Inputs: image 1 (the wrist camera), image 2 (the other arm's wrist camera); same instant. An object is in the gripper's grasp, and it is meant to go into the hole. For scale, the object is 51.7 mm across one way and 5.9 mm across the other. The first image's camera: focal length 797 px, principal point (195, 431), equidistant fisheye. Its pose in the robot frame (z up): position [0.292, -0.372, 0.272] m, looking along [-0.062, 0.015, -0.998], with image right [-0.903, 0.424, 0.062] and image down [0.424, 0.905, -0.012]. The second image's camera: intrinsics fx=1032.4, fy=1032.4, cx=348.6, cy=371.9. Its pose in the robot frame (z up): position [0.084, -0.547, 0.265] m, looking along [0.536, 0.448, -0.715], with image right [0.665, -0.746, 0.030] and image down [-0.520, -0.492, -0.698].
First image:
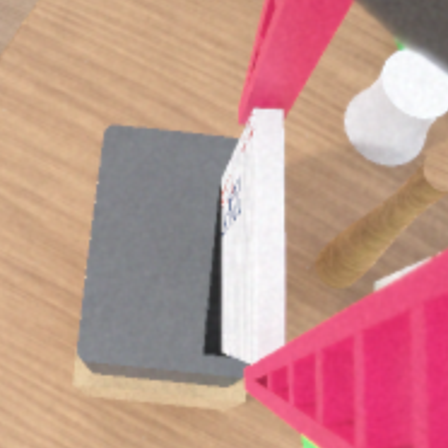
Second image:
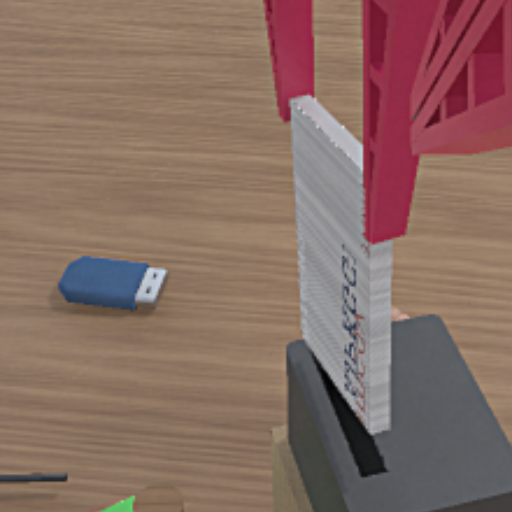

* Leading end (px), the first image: (232, 264)
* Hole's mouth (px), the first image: (224, 269)
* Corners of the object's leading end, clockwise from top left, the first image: (221, 178), (241, 178), (242, 352), (222, 352)
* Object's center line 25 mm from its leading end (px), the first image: (241, 257)
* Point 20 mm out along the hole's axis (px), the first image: (231, 254)
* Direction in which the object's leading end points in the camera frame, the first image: [-0.05, -0.13, 0.99]
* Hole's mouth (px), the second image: (347, 407)
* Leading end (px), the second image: (343, 380)
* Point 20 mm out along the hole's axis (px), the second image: (349, 361)
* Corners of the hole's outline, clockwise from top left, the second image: (310, 350), (334, 346), (387, 470), (361, 476)
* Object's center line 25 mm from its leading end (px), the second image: (341, 311)
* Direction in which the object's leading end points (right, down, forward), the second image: [0.01, 0.79, 0.61]
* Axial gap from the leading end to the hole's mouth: 11 mm
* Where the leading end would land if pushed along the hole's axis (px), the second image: (342, 406)
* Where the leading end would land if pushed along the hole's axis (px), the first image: (228, 272)

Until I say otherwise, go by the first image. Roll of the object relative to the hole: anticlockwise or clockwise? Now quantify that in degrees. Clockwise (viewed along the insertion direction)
6° anticlockwise

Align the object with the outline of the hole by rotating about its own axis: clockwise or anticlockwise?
Clockwise

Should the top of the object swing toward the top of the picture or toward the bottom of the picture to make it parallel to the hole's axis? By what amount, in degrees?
8° up

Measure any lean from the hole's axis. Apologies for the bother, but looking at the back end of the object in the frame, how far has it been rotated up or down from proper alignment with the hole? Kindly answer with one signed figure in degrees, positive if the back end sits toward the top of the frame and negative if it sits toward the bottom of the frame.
-8°

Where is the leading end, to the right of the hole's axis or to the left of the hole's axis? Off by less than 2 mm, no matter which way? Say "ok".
ok

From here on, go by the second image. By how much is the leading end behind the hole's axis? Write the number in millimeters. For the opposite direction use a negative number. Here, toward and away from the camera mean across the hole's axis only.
1

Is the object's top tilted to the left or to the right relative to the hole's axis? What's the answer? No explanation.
Left

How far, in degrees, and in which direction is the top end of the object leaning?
3° to the left

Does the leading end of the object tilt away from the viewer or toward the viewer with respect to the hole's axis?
Toward

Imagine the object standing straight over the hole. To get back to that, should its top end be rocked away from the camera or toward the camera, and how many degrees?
Toward the camera, 8 degrees.
